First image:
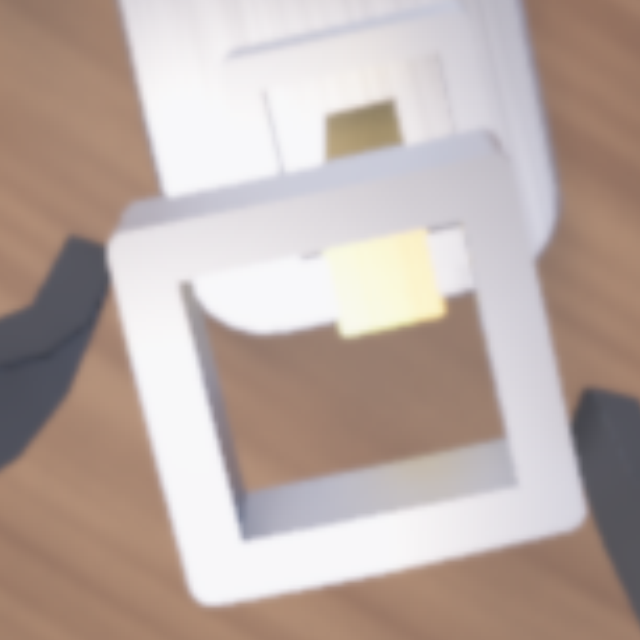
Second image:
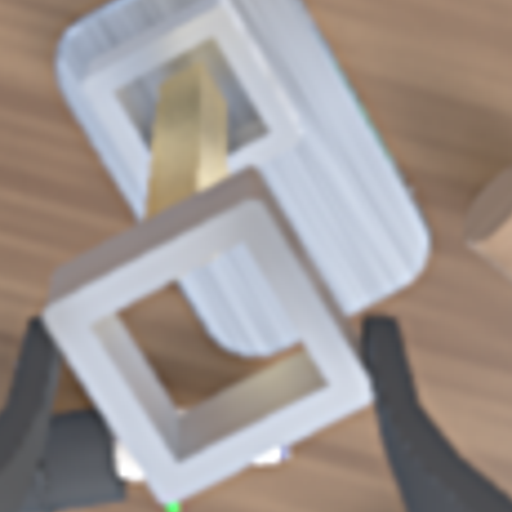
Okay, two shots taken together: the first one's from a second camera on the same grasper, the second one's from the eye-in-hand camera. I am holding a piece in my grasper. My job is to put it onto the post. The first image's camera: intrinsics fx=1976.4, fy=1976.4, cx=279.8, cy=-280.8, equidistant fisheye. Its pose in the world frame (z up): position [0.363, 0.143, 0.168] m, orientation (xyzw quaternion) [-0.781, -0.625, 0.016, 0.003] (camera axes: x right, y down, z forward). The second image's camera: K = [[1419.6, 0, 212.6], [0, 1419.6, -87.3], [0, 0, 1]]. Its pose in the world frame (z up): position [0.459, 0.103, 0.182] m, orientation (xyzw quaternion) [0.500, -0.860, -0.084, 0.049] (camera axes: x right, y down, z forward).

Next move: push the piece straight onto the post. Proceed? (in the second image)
Yes. It's lined up and straight, so push it straight on.

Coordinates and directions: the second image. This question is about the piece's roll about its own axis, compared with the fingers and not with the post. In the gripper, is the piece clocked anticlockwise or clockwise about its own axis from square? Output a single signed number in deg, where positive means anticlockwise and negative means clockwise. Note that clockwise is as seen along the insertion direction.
29.7
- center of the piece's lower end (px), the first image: (348, 344)
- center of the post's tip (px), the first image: (382, 276)
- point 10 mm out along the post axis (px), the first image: (387, 313)
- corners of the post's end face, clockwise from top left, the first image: (321, 238), (422, 216), (443, 313), (343, 334)
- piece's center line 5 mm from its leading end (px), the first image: (349, 367)
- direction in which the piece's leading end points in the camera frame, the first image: [0.02, 0.03, 1.00]
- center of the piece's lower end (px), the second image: (209, 311)
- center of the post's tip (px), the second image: (186, 238)
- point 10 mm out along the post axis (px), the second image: (184, 276)
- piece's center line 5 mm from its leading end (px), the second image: (209, 335)
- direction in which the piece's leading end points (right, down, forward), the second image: [0.00, -0.20, 0.98]
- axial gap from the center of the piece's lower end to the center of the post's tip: 18.9 mm
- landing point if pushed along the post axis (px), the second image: (210, 235)
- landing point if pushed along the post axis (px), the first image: (345, 271)
